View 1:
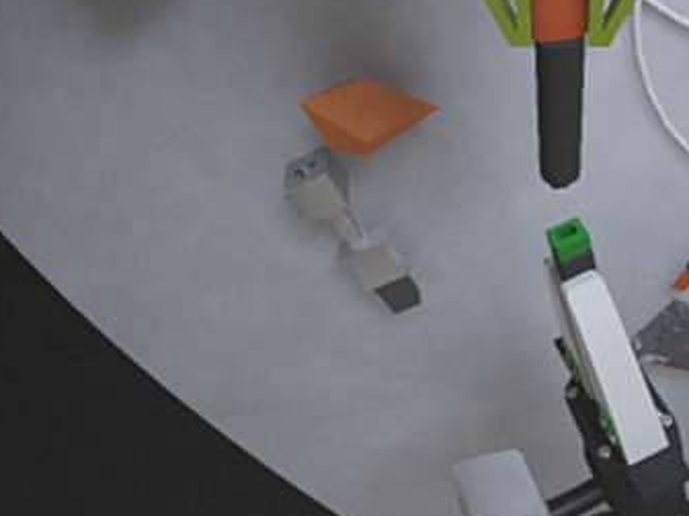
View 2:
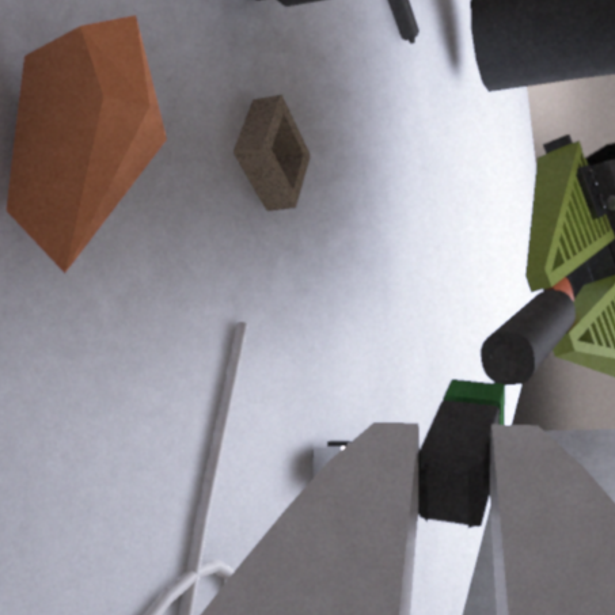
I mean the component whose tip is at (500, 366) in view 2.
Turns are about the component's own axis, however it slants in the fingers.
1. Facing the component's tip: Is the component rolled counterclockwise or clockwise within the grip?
Clockwise
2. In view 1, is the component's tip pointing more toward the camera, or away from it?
Away
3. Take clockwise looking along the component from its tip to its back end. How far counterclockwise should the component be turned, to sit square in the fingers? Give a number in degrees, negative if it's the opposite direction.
14
